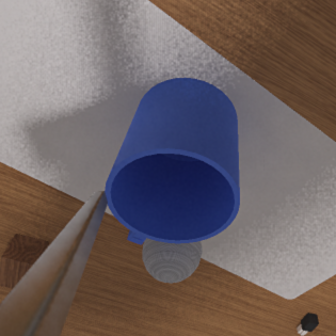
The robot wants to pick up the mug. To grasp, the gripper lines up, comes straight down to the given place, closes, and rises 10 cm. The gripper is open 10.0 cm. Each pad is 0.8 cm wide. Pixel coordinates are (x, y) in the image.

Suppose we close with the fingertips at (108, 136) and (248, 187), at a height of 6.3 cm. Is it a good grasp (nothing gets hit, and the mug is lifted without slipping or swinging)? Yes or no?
Yes
